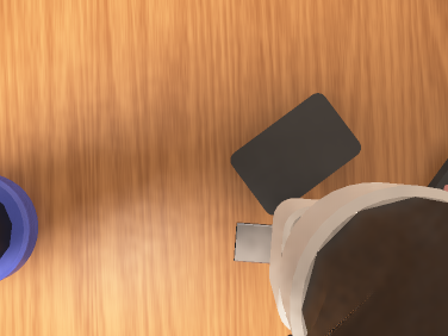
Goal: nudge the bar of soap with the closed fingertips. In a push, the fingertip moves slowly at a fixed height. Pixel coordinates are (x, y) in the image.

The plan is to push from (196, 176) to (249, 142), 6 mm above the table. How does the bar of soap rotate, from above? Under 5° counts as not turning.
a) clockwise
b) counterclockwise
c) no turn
a

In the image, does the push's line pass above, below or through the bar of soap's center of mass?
Above it

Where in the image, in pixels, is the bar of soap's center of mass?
(293, 154)

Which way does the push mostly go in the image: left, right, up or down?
right
